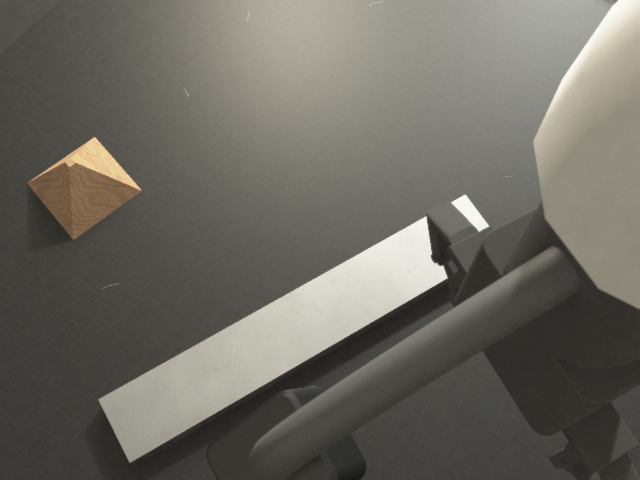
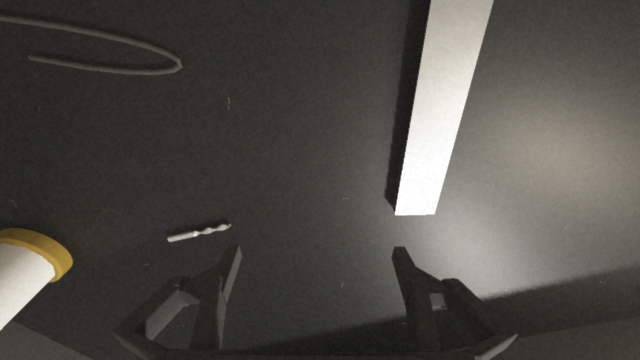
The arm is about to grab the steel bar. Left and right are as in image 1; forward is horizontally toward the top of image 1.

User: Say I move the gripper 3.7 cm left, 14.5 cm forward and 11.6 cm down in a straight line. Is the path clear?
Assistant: Yes.
